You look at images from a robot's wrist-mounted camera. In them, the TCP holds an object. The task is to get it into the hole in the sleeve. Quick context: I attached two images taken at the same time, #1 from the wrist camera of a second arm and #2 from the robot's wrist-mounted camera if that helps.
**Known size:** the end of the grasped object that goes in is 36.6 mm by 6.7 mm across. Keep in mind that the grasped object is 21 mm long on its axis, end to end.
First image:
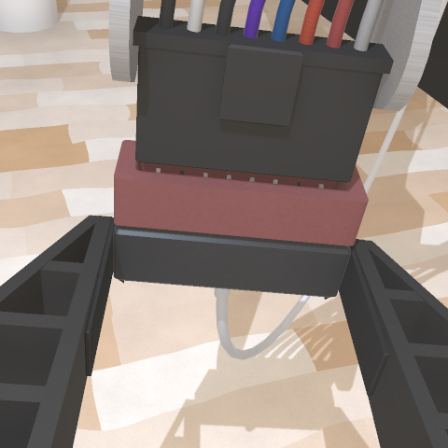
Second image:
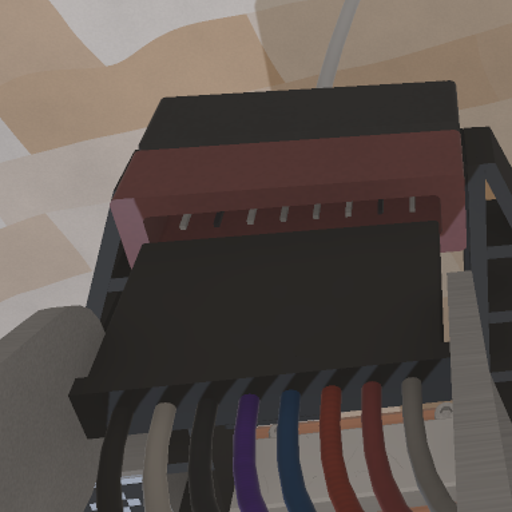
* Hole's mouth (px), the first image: [242, 169]
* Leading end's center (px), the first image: [243, 163]
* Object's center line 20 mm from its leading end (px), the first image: [262, 46]
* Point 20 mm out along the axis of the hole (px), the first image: [260, 57]
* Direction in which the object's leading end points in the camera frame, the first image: [-0.11, 0.76, 0.63]
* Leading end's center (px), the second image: [296, 249]
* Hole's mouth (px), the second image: [298, 226]
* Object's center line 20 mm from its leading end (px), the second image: [272, 387]
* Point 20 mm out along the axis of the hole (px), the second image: [274, 358]
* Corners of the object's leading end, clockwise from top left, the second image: [140, 241], [438, 218], [440, 255], [153, 280]
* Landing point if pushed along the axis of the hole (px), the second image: [298, 236]
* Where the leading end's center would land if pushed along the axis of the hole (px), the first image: [241, 174]
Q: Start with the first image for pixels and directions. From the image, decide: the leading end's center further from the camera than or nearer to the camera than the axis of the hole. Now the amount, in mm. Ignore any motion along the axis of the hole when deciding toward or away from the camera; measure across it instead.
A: Nearer, 1.7 mm
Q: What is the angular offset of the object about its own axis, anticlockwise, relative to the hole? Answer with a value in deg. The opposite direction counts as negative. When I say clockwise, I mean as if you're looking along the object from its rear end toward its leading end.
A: 0
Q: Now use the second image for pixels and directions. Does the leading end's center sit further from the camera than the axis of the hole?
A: Yes
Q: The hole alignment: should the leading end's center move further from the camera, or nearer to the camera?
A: Nearer
